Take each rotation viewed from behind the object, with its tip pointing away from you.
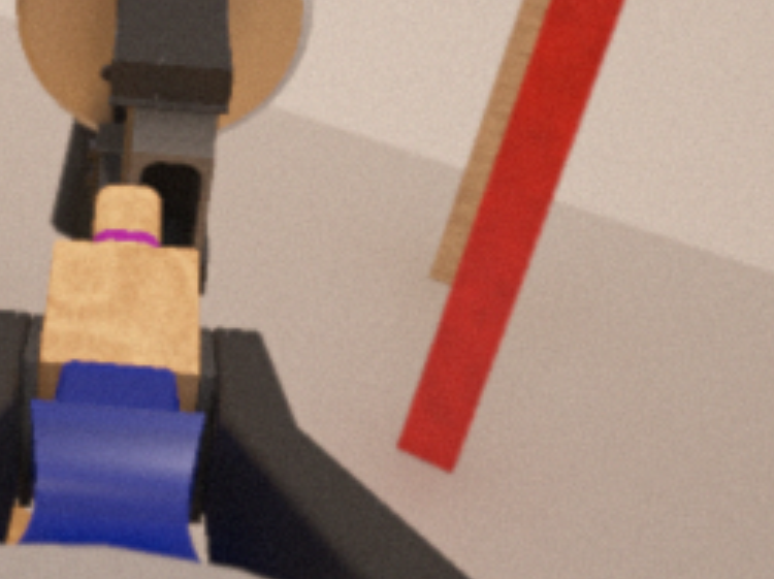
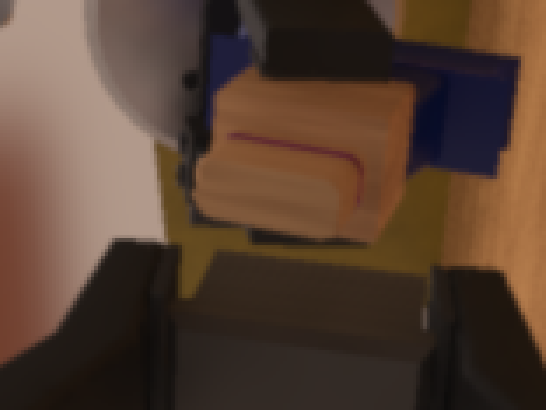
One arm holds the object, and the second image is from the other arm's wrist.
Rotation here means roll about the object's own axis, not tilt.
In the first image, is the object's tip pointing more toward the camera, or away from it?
away
